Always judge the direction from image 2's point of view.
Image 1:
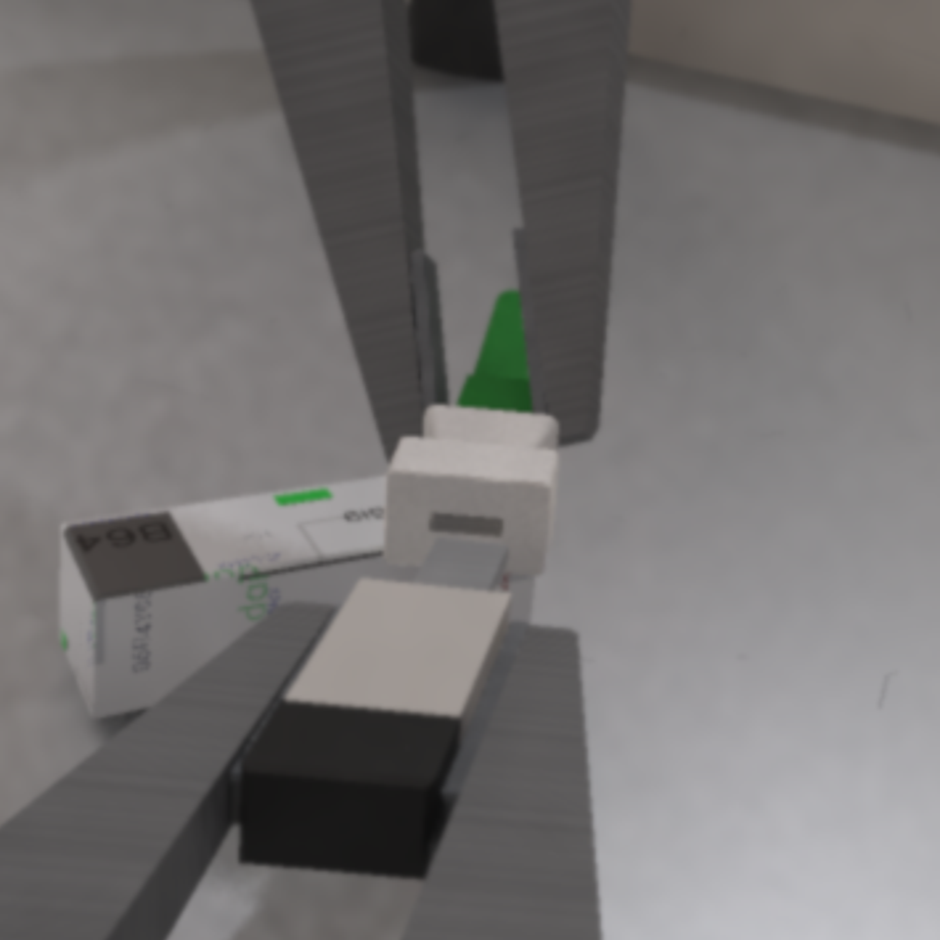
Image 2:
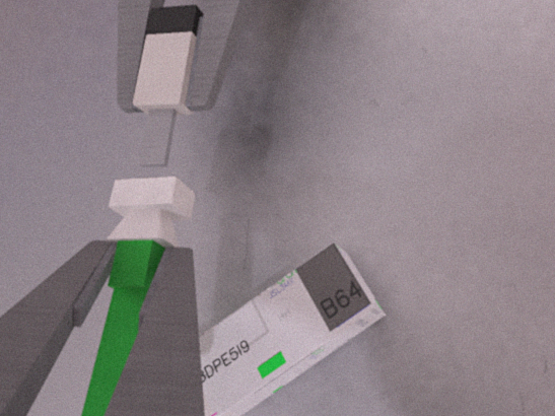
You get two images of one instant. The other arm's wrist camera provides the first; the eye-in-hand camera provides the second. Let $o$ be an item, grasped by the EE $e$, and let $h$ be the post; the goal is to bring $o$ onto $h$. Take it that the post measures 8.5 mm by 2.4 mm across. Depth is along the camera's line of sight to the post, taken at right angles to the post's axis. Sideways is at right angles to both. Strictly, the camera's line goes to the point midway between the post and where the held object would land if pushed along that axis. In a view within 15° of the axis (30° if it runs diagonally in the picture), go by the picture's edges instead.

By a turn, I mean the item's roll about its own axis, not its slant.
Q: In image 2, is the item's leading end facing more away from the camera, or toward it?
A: away

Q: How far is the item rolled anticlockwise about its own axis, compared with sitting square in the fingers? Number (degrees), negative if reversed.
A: 21
